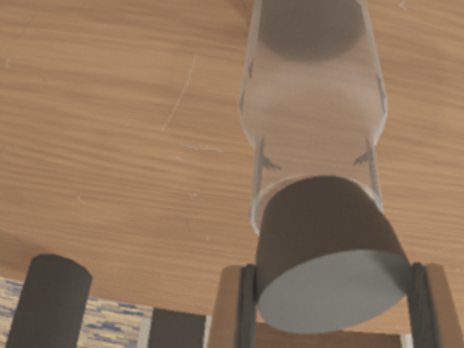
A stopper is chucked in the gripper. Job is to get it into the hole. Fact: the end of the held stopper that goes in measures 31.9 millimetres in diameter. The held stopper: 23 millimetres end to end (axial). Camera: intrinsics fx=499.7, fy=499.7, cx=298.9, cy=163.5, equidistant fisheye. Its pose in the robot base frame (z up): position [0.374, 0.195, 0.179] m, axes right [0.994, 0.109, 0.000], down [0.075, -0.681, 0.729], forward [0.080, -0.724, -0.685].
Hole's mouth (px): (316, 219)
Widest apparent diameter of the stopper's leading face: 106 px
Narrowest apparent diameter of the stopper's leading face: 65 px
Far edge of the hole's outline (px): (317, 253)
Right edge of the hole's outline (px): (378, 217)
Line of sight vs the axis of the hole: 53°
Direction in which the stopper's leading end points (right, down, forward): [-0.18, -0.70, 0.69]
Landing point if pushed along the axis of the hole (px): (314, 198)
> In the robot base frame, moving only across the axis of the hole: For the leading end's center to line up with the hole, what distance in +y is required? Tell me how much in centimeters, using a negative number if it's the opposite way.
-0.8
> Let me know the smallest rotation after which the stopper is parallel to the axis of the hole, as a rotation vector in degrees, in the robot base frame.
[3, -10, 0]
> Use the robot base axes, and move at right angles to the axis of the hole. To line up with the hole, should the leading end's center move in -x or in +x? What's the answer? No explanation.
+x
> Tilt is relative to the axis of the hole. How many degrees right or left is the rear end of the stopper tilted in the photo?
10° right.
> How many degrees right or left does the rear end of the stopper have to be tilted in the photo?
10° left.
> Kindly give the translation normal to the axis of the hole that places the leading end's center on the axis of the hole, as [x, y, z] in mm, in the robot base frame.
[1.5, -8.3, 0.0]
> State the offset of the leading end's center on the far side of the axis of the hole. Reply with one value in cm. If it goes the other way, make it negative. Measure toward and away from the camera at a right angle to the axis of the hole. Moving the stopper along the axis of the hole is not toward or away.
-0.8
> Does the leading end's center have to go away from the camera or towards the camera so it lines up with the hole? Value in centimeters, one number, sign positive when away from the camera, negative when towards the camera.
0.8
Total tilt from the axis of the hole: 11°
